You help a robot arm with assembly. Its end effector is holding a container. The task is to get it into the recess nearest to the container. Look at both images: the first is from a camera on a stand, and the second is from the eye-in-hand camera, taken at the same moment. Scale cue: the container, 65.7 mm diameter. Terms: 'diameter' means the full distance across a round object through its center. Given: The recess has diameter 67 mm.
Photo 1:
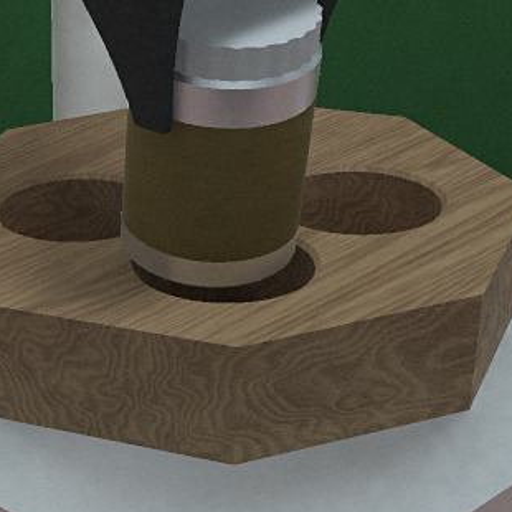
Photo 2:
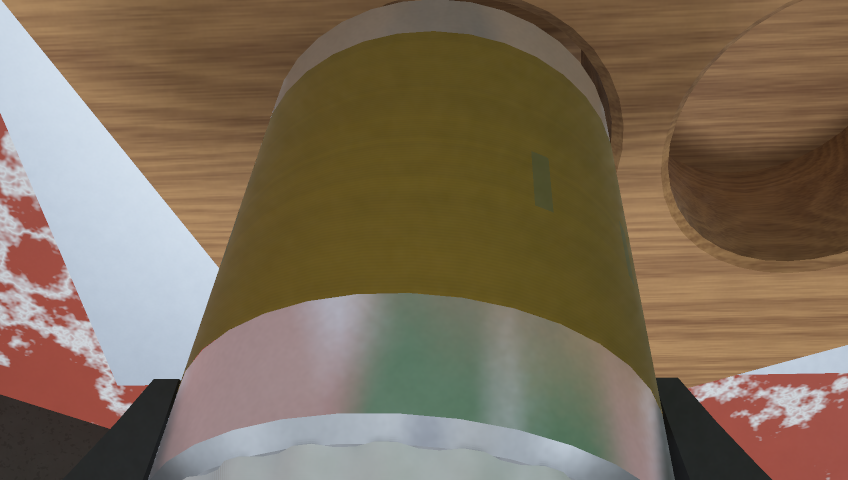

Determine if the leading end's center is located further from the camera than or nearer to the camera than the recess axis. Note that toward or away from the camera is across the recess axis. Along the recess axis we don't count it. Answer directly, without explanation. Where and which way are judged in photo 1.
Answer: further

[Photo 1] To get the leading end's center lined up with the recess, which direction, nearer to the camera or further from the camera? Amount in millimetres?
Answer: nearer, 1.6 mm

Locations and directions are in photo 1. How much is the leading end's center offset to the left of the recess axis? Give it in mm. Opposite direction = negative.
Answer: 7.0

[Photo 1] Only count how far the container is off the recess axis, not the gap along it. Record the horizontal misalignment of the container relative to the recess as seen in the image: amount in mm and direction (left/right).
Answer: 7.0 mm left

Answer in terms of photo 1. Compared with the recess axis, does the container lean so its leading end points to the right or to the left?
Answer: left

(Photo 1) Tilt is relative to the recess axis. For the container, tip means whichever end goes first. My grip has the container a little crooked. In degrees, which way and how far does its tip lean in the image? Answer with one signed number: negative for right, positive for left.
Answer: 4°

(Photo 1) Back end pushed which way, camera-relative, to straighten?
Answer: Away from the camera.

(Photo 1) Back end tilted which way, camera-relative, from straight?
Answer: Toward the camera.
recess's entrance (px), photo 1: (225, 261)
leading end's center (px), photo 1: (207, 242)
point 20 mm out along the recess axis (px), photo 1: (226, 212)
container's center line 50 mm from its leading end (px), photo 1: (218, 124)
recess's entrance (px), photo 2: (454, 154)
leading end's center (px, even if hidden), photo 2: (438, 146)
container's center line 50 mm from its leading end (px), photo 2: (423, 350)
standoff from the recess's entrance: 7.0 mm
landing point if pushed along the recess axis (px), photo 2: (437, 129)
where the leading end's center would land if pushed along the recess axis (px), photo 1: (206, 259)

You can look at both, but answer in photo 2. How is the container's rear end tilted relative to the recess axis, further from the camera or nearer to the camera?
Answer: further

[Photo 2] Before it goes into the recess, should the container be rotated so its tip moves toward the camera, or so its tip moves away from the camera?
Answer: It should be rotated so its tip moves away from the camera.

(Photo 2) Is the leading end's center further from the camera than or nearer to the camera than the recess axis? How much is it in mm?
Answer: nearer, 6.4 mm

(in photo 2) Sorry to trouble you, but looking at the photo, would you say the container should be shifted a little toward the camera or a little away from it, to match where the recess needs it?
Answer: away
